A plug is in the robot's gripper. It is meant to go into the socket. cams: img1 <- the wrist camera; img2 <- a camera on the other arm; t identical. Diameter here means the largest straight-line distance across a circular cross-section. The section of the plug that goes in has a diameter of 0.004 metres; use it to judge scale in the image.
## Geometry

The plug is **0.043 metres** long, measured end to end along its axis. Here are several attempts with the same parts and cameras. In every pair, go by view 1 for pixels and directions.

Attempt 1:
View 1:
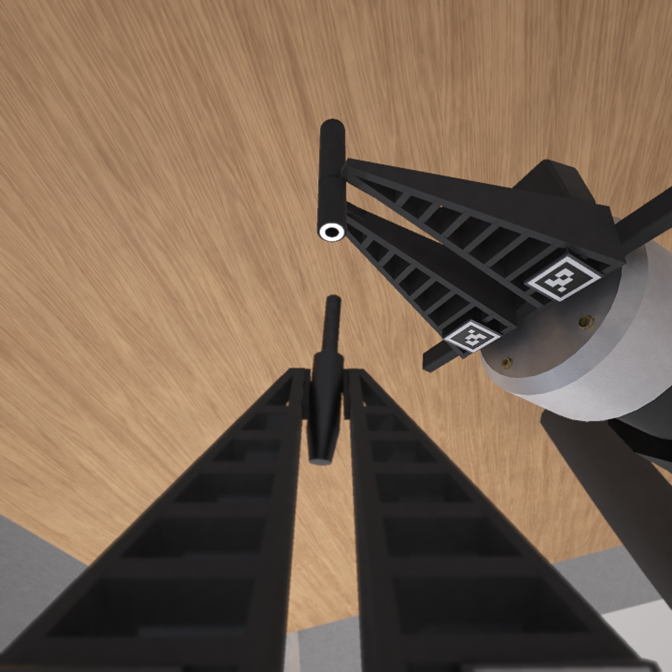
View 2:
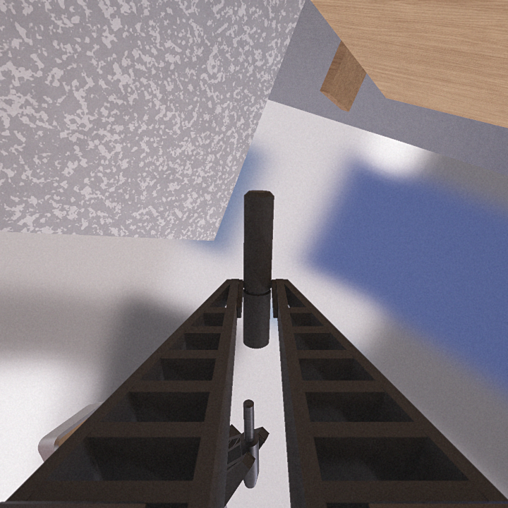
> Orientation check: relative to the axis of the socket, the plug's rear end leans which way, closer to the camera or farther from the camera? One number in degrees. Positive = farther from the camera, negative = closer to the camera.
0
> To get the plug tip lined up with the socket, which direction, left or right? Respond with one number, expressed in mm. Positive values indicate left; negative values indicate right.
0.7
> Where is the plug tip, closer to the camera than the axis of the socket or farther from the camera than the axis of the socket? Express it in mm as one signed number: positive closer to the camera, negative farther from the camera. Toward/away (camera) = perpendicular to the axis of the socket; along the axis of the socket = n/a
2.2

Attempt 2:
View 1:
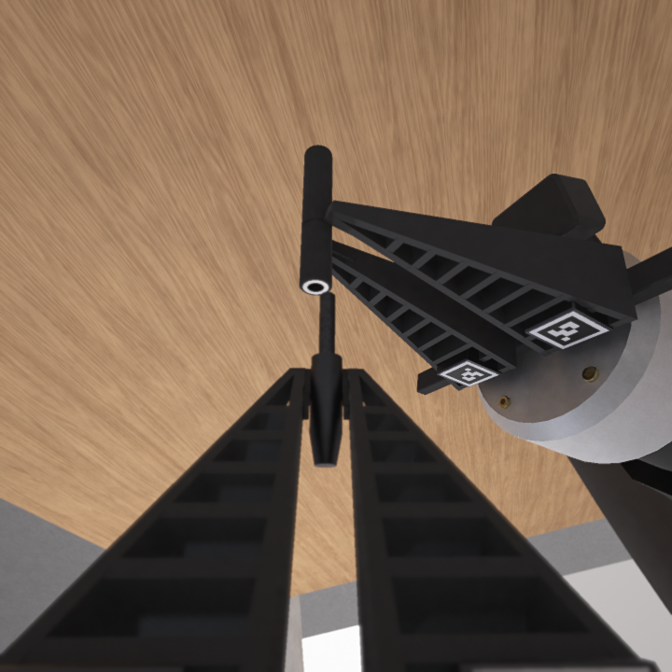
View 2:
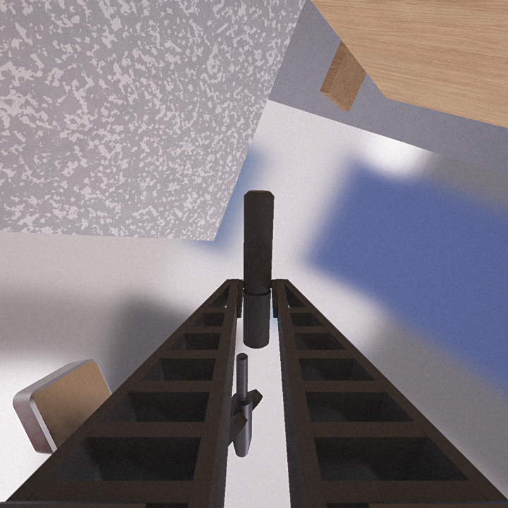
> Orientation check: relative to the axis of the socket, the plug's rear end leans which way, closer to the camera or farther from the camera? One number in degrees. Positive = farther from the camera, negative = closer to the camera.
0
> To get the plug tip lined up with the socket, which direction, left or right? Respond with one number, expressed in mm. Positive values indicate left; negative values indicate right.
3.1
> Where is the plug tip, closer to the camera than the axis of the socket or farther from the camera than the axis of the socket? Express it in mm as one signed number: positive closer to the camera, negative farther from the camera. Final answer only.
3.6

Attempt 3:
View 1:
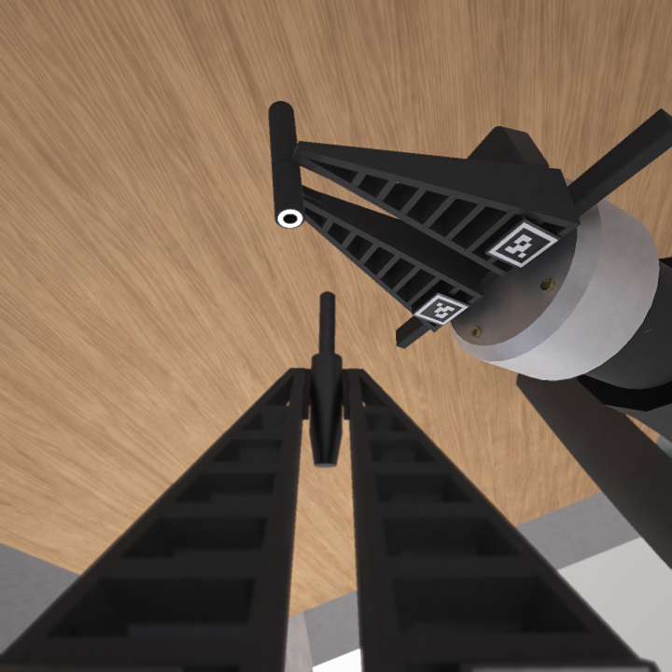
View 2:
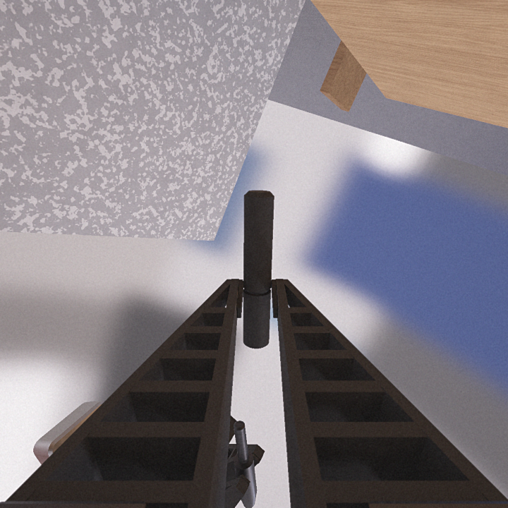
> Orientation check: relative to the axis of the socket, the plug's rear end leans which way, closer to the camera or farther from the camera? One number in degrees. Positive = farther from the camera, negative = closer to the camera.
2
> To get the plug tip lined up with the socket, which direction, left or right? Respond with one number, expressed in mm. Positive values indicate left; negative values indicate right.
8.0
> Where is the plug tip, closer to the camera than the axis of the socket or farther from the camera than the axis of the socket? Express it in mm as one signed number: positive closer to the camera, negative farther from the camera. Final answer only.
1.9

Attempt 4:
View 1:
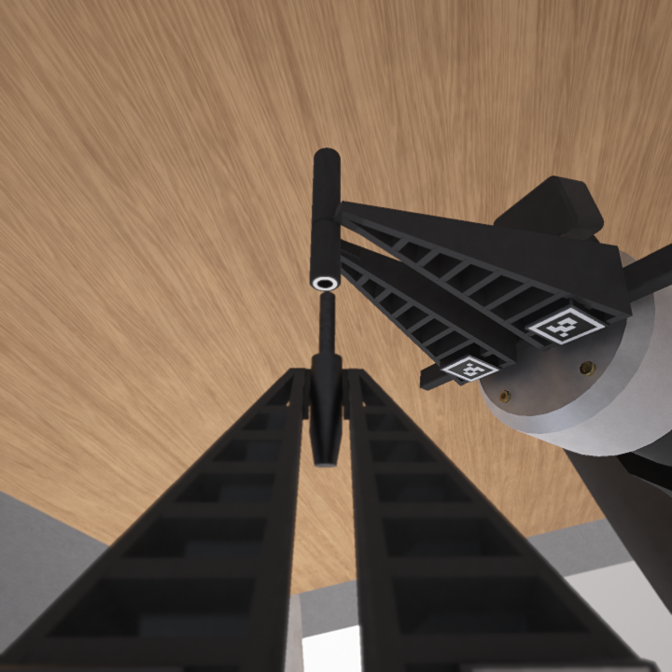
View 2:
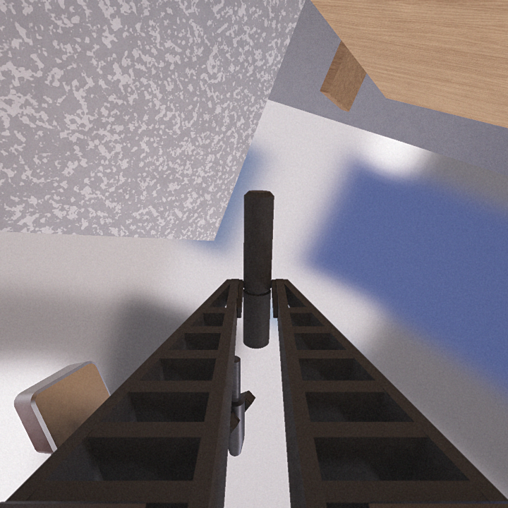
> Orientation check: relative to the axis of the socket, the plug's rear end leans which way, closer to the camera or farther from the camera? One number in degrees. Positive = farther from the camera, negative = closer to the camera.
0
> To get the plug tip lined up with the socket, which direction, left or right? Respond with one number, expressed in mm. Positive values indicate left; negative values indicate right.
0.7
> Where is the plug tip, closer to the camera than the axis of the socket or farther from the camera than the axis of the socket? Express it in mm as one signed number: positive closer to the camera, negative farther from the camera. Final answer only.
7.8

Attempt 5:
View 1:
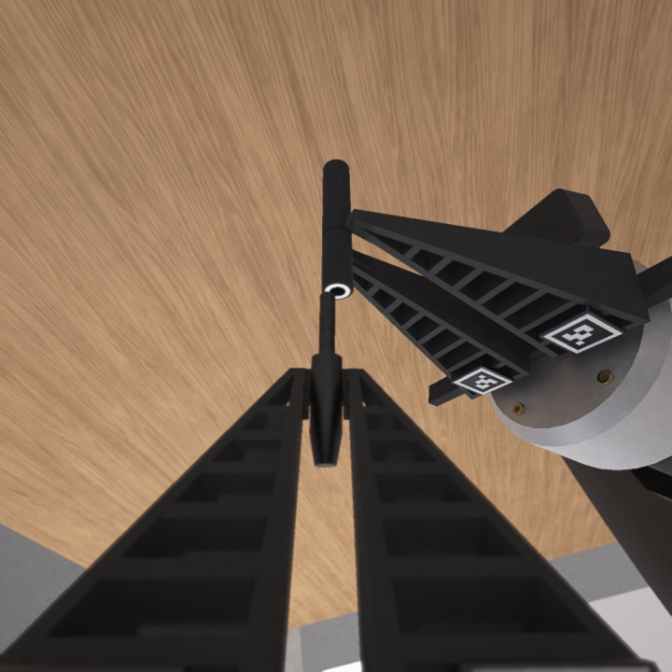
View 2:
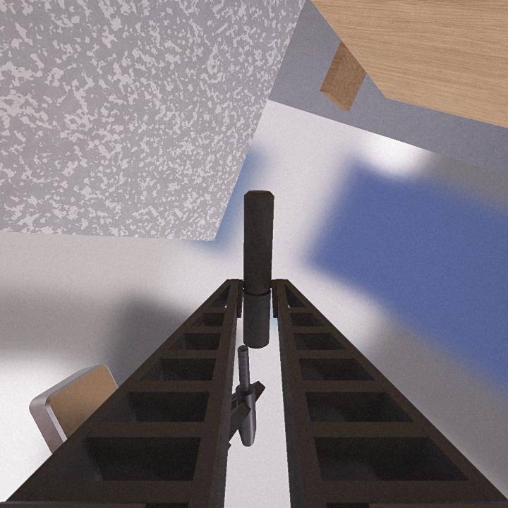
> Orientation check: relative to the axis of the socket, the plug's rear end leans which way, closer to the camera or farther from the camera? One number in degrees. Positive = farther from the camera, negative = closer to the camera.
3
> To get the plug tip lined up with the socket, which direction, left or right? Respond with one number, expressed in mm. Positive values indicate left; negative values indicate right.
-2.6
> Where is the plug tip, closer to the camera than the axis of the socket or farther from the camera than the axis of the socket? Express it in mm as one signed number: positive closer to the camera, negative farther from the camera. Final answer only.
6.6

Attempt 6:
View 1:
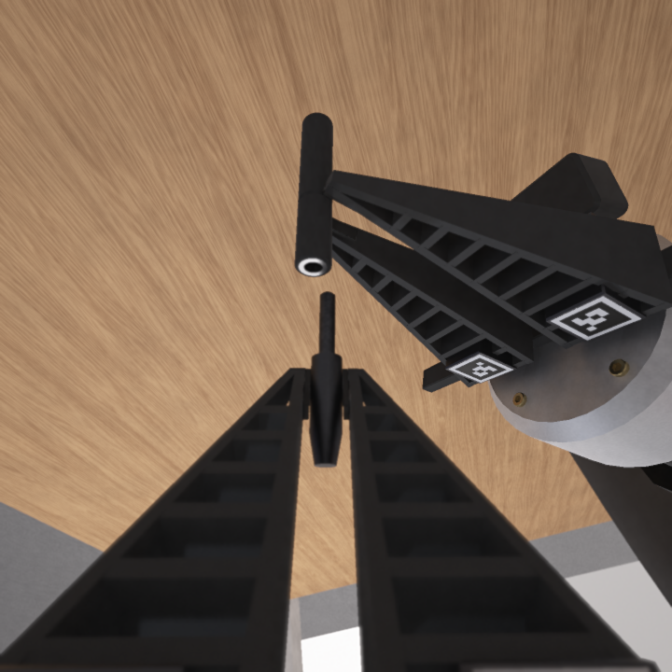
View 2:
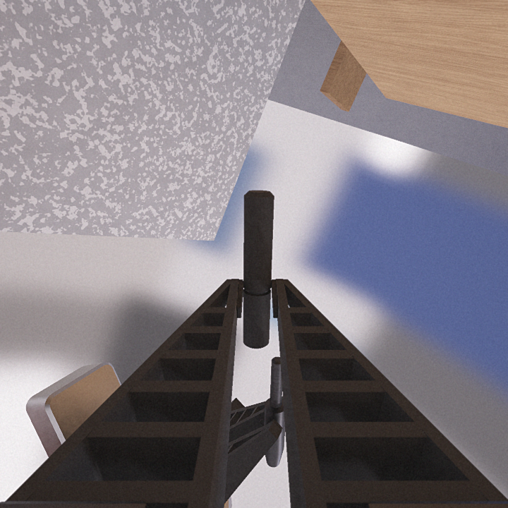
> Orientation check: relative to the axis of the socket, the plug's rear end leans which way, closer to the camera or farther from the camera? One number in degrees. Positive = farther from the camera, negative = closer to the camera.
0
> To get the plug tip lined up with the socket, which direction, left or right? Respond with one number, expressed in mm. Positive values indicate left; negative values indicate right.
3.7
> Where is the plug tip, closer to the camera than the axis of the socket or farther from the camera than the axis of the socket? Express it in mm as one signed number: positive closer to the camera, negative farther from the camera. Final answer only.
-9.3
